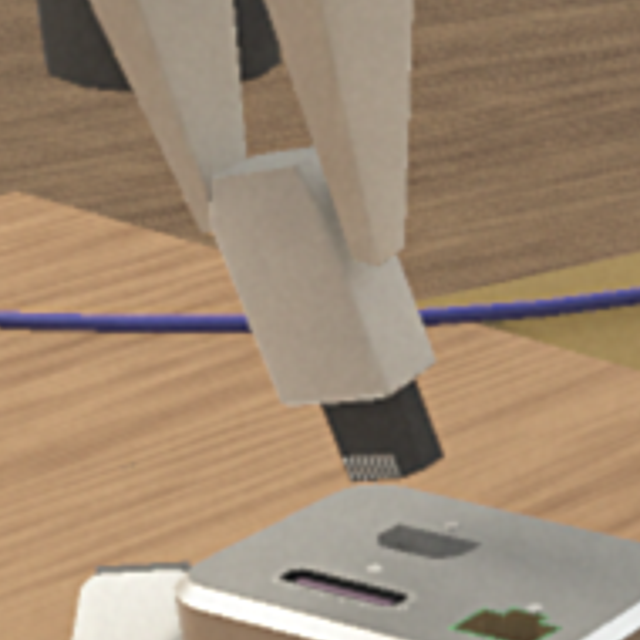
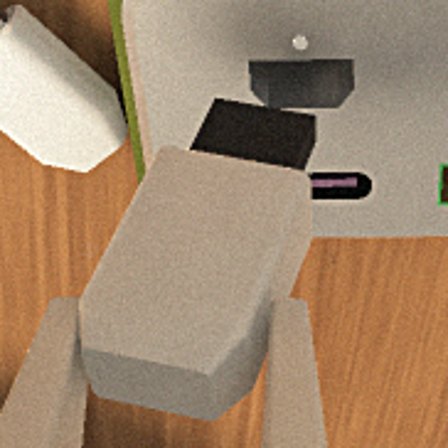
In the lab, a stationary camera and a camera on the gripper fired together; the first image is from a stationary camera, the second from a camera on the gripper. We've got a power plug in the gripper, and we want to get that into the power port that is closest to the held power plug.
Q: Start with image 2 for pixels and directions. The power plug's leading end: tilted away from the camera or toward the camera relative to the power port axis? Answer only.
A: Toward
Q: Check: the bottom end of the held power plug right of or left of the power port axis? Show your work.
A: Leading end at [267, 126], power port at [302, 84]
Gap along the axis ≈ 10.2 mm
Pushed straight in, it lands at [269, 84]
Its miss has a component of 32.2 px left
Scale that way ≈ 6.97 px/mm
Offset = 32.2 / 6.97 = 4.6 mm
=> Left
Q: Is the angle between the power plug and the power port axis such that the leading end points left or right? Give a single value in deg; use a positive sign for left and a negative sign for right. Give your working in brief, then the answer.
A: Leading end at [267, 126]
30 mm back along its center line: [196, 283]
If it were straight, that would be at [259, 271]
The difference has a component of 63.6 px left
At about 8.21 px/mm, that's 63.6 / 8.21 = 7.7 mm
Its tail end leans asin(7.7 / 30) = 15° that way, so its leading end points right
=> -15
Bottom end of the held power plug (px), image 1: [392, 470]
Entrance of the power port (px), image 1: [423, 543]
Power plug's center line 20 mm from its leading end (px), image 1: [342, 340]
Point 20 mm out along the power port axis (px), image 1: [413, 412]
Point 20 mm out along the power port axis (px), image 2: [299, 169]
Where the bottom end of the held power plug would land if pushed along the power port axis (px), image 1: [397, 536]
